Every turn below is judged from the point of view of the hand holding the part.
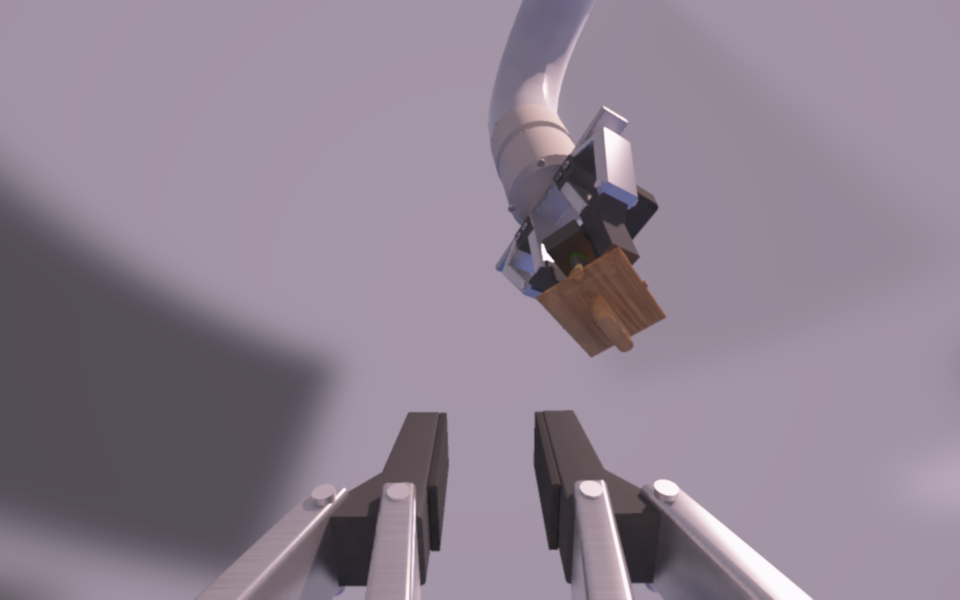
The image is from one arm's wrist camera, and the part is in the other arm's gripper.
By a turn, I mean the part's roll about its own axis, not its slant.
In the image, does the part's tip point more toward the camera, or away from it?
toward
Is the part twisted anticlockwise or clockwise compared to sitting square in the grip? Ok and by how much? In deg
24° anticlockwise
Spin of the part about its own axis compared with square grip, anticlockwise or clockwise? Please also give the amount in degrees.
24° anticlockwise
